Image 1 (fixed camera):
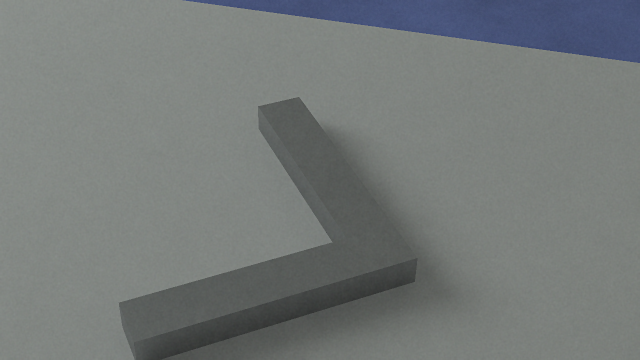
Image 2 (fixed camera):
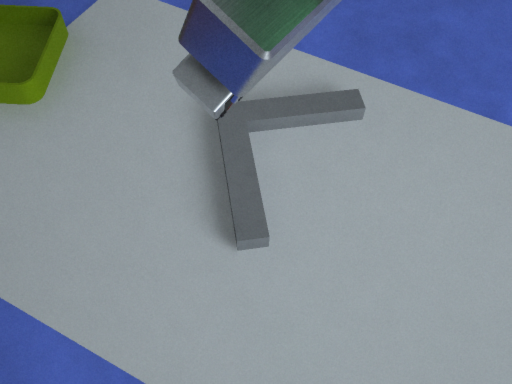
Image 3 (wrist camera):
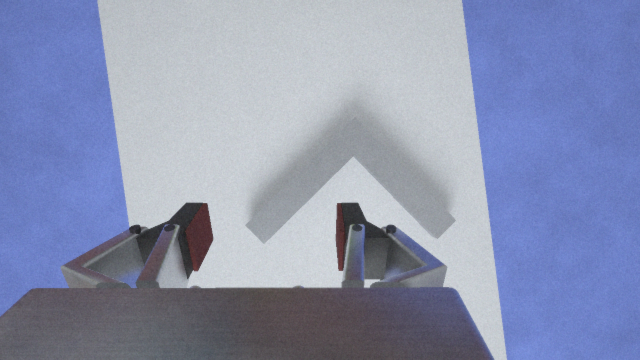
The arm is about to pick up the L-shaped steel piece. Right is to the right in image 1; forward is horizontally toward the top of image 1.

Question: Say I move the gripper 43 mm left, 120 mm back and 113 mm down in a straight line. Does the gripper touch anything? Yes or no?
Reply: No
